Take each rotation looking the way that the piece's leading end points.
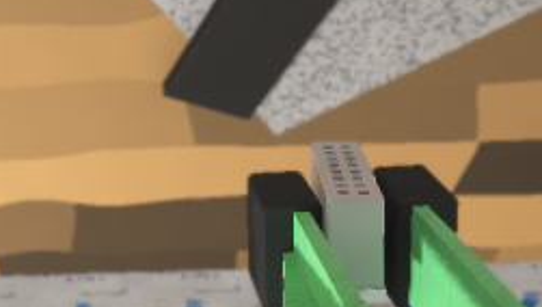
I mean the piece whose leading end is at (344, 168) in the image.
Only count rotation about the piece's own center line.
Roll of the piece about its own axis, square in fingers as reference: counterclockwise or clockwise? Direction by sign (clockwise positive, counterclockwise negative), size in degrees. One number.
-7.8
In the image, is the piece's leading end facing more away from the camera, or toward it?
toward
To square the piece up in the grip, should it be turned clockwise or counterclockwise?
clockwise
